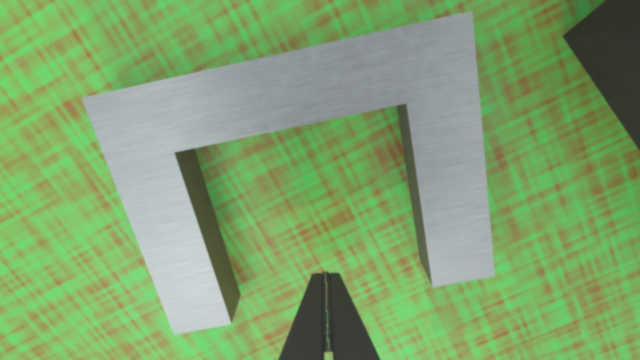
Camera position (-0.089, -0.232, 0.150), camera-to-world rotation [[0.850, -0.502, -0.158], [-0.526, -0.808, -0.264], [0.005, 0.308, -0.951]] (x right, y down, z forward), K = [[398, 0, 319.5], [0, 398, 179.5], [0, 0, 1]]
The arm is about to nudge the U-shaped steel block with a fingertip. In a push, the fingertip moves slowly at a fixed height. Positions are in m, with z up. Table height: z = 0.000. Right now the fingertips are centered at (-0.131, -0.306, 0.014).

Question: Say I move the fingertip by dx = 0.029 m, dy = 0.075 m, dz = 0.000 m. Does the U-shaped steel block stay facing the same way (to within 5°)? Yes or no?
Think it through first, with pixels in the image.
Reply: The push goes from (325, 279) to (281, 70).
In the image, it goes mostly up.
The center of mass is at (298, 158).
The push's line passes through the center of mass.
Pushing up, through the center of mass, slides it with almost no turn.
Answer: Yes

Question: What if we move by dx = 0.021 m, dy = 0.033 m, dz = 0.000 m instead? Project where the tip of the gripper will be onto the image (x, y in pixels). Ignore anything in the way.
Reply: (329, 184)

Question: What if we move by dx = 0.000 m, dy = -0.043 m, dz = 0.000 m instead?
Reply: (379, 356)
